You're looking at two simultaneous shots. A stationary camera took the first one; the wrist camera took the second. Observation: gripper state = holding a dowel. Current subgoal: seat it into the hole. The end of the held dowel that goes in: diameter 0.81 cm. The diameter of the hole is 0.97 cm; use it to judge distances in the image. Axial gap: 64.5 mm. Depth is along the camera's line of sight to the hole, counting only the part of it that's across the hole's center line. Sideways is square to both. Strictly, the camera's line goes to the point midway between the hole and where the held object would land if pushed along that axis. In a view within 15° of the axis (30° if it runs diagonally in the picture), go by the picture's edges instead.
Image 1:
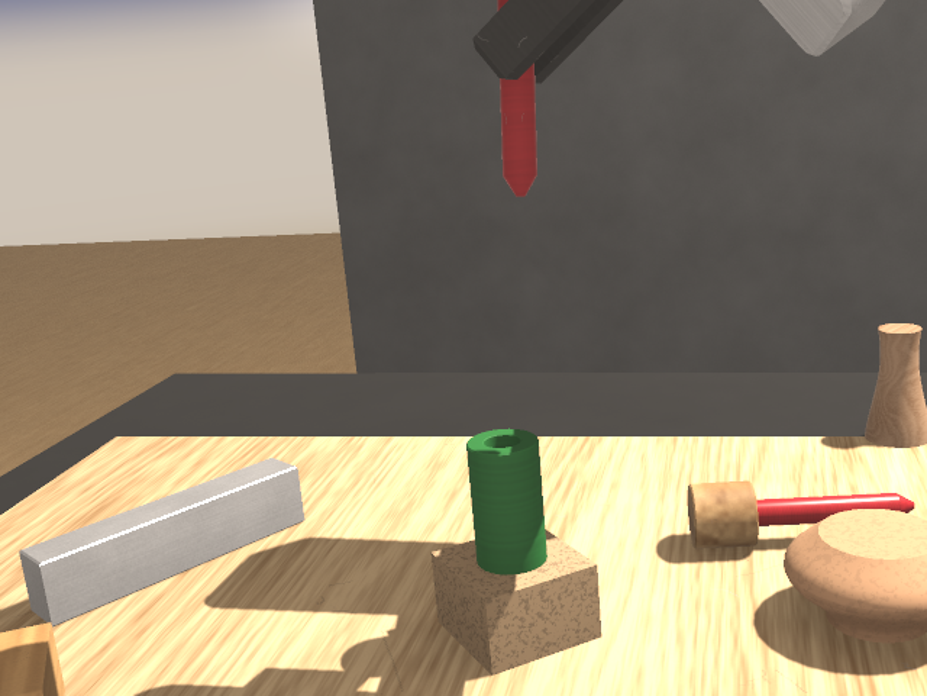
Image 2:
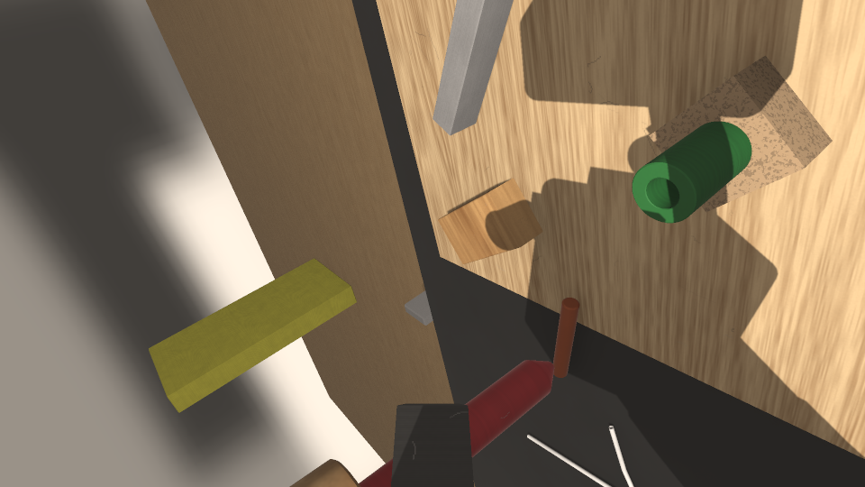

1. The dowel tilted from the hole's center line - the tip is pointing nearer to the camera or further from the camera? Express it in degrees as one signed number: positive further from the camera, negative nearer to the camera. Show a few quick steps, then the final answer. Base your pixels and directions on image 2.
If it were straight, the dowel would be seen about 60° from end-on
It's seen about 54° from end-on
Its back end leans 60 - 54 = 6° nearer to the camera, so its tip points further from the camera
So: 6
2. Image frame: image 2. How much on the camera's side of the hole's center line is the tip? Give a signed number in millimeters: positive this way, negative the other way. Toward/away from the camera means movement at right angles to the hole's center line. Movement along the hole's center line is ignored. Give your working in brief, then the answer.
Image 2: tip at (550, 365), hole at (661, 193)
Image 1: tip at (520, 196), hole at (502, 440)
Let g be the gap along the axis, d the offset away from image 2's camera, and s the offset downward in image 2
s ≈ 14.2 mm
In image 2 it looks 38.9 mm out along the axis: 0.62 g + 0.78 d - 0.06 s = 38.9
In image 1 it looks 56.6 mm out along the axis: 0.94 g - 0.22 d - 0.27 s = 56.6
Solving: g = 64.3 mm, d = -0.1 mm
So: 0.1
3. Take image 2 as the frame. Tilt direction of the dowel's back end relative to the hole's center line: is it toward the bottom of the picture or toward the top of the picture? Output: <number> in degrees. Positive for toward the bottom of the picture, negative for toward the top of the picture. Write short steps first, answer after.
Tip at (550, 365)
20 mm back along its center line: (483, 418)
If it were straight, that would be at (483, 426)
The difference has a component of 6.6 px toward the top of the picture
At about 5.53 px/mm, that's 6.6 / 5.53 = 1.2 mm
Its back end leans asin(1.2 / 20) = 3° that way, so its tip points toward the bottom of the picture
So: -3
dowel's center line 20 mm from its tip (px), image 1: (518, 109)
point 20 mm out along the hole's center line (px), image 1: (496, 367)
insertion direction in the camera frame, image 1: [0.09, 0.96, 0.27]
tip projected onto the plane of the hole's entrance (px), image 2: (701, 229)
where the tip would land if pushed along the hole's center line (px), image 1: (539, 453)
